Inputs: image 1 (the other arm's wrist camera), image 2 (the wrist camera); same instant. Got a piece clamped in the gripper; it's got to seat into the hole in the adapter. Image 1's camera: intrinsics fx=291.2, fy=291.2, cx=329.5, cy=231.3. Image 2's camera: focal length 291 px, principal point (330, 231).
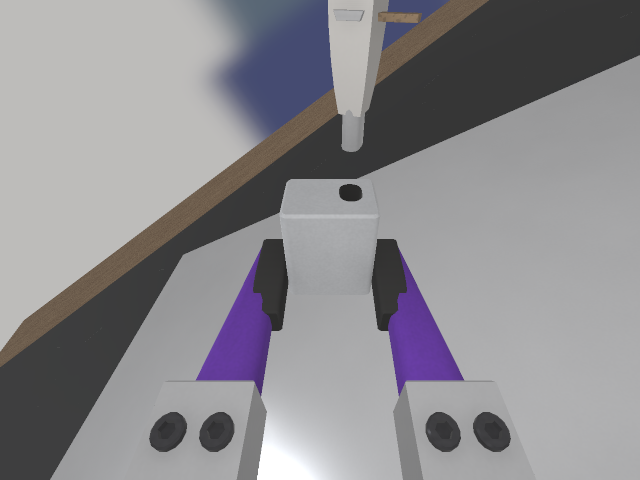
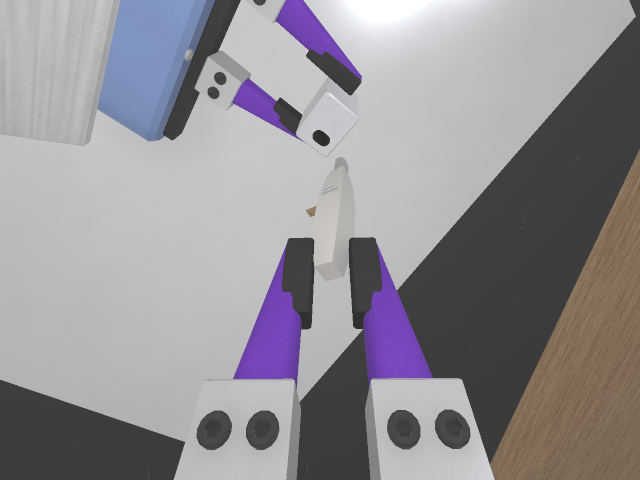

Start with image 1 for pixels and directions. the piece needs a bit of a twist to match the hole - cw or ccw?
ccw

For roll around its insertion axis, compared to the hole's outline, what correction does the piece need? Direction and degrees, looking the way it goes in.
Counterclockwise 24°

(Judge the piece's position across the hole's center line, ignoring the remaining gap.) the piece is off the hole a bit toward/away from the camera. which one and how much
away, 13.4 mm

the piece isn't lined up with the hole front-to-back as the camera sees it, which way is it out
back, away from the camera

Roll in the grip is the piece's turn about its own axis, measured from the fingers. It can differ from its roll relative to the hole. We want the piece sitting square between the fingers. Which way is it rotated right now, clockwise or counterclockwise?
Right now it's rotated counterclockwise, by 28°.

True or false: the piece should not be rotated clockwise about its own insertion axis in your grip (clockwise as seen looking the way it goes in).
False

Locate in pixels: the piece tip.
(352, 146)

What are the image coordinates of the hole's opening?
(350, 192)

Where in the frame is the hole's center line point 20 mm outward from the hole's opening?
(354, 114)

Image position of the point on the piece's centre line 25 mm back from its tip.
(357, 42)

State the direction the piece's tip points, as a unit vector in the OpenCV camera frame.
[0.00, 0.76, 0.65]

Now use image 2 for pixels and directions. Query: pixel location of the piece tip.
(342, 164)

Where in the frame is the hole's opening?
(321, 138)

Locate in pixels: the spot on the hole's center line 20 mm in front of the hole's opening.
(316, 159)

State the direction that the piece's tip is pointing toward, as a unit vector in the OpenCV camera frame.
[0.09, -0.65, 0.75]

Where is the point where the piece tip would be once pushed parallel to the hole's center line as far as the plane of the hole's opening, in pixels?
(342, 156)

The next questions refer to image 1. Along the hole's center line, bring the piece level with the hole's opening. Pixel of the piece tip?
(351, 168)

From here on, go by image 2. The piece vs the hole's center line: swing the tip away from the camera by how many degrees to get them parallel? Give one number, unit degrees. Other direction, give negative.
-1

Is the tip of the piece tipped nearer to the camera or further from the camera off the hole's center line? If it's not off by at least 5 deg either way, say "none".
none

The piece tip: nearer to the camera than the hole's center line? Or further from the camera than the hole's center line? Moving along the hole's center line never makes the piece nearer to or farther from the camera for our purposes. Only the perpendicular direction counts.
further
